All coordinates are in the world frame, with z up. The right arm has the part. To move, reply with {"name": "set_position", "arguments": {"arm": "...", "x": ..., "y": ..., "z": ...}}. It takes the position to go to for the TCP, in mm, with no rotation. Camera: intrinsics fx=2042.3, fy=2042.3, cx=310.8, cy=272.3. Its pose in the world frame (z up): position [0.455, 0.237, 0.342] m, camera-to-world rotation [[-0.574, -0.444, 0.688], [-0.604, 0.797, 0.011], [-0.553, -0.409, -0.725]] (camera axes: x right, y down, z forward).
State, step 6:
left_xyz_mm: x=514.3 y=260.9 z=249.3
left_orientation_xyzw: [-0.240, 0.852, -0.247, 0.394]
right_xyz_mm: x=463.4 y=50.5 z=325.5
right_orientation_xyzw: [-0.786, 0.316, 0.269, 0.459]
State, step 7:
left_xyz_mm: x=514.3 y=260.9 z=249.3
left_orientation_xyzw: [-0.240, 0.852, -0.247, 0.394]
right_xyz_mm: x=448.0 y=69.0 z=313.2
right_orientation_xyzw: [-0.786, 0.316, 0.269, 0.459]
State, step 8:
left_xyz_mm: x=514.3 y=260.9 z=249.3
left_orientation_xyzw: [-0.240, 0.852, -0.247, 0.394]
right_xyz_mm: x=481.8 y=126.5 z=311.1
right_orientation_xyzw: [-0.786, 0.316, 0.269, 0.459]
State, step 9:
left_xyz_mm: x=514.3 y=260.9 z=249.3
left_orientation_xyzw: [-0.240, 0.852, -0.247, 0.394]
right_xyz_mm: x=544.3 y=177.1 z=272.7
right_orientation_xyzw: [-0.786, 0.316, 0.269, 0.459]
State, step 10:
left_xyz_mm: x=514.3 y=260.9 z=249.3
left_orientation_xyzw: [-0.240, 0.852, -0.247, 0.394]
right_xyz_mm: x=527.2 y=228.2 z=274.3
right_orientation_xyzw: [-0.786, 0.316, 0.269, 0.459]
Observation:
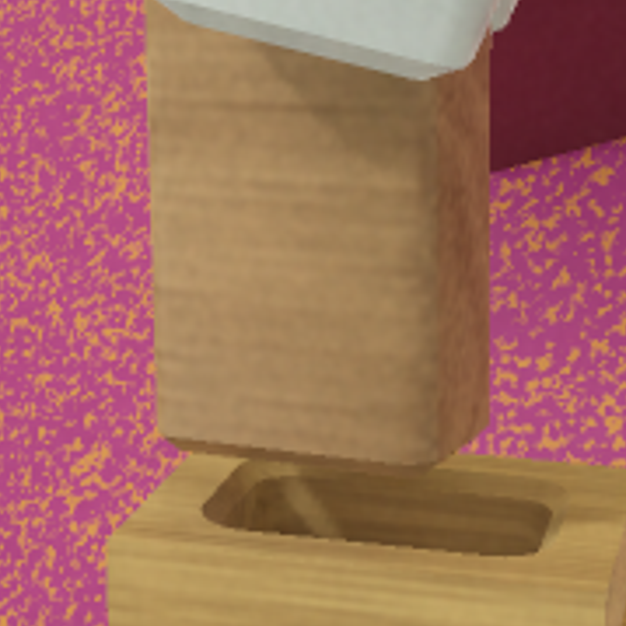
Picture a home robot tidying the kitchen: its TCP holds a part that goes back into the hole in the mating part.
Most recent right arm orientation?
[-0.786, 0.316, 0.269, 0.459]

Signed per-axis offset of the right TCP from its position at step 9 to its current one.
x=-17.1 y=51.1 z=1.6

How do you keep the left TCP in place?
{"name": "set_position", "arguments": {"arm": "left", "x": 514.3, "y": 260.9, "z": 249.3}}
